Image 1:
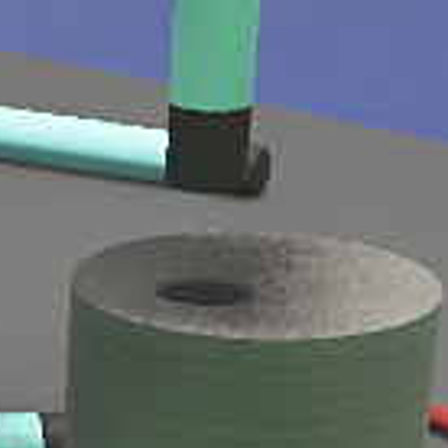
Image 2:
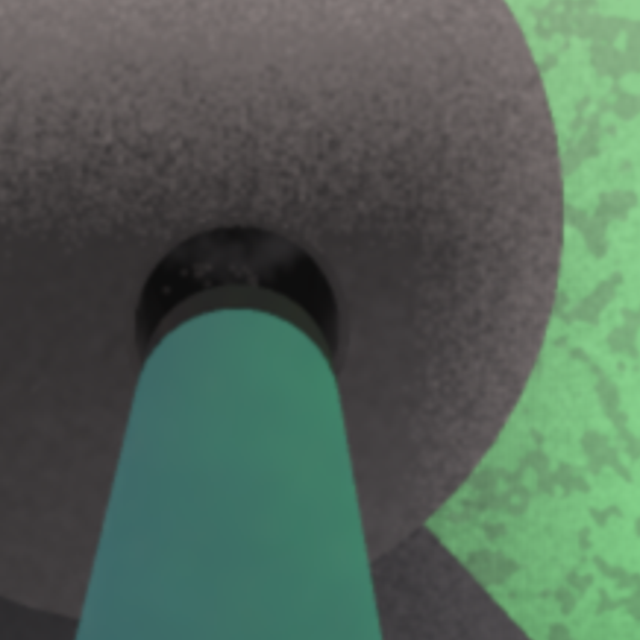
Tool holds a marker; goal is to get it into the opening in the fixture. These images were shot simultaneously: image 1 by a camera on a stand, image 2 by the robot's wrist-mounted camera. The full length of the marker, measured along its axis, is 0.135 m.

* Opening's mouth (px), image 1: [203, 290]
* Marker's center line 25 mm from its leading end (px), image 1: [215, 28]
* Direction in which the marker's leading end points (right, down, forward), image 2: [0.01, -0.24, 0.97]
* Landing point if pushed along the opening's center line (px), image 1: [198, 289]
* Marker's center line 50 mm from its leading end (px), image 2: [233, 529]
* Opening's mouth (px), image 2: [237, 329]
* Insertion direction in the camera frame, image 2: [0.00, -0.24, 0.97]
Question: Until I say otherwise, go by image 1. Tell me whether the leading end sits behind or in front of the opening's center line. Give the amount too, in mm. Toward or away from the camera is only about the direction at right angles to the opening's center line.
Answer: Behind, 0.2 mm
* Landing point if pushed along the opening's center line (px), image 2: [236, 341]
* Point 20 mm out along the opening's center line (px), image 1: [211, 170]
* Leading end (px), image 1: [205, 185]
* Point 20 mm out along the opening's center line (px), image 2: [239, 371]
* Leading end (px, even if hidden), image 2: [237, 378]
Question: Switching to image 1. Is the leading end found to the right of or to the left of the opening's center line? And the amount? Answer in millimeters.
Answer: Left, 0.9 mm
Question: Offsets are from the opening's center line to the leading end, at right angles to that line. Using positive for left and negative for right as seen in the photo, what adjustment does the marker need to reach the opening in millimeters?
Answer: -0.9 mm
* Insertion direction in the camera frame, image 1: [0.01, 0.89, 0.45]
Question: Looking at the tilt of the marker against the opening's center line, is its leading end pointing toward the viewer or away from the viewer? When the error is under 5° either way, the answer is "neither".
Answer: neither
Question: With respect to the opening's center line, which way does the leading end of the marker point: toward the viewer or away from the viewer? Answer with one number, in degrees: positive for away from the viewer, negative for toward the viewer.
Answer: -1
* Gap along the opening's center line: 17.5 mm
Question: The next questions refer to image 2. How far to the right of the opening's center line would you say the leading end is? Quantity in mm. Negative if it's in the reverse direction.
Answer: -0.1
